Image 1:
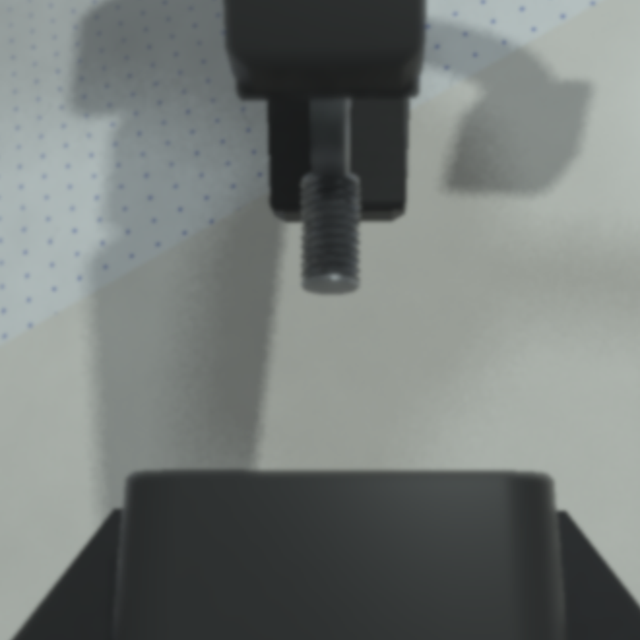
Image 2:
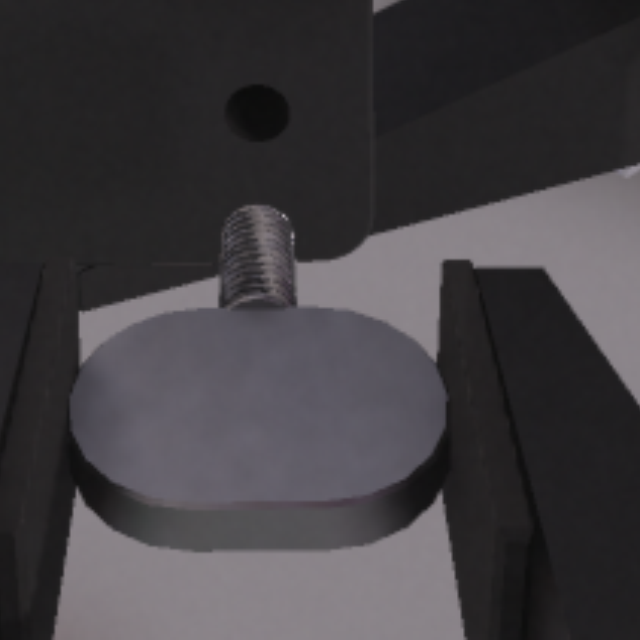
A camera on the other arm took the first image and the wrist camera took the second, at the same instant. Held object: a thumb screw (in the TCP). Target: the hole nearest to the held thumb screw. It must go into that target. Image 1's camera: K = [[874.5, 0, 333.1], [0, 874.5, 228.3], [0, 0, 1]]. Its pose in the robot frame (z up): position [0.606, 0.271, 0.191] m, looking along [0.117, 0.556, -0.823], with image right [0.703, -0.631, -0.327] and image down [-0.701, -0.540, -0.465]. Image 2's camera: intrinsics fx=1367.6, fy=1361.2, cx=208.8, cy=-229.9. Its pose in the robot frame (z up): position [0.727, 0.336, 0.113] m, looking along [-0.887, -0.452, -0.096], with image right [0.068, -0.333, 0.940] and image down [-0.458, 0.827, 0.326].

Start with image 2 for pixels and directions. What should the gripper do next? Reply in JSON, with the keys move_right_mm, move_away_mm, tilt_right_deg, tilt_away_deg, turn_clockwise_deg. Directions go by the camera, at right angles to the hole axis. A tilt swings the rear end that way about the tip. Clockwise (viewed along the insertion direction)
{"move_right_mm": 0.0, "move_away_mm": 0.0, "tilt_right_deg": 0, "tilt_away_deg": 0, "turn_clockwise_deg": 0}
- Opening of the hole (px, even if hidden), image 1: [329, 478]
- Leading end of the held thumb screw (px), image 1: [330, 287]
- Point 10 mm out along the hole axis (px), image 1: [329, 369]
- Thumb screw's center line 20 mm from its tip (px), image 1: [331, 104]
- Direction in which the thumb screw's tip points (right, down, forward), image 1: [0.00, 0.94, -0.34]
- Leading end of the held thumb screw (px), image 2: [257, 233]
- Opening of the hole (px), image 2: [257, 113]
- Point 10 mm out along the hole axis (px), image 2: [257, 175]
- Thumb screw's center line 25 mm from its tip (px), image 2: [258, 477]
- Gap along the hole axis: 18.0 mm
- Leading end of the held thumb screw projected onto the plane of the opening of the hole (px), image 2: [257, 113]
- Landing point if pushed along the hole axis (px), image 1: [329, 478]
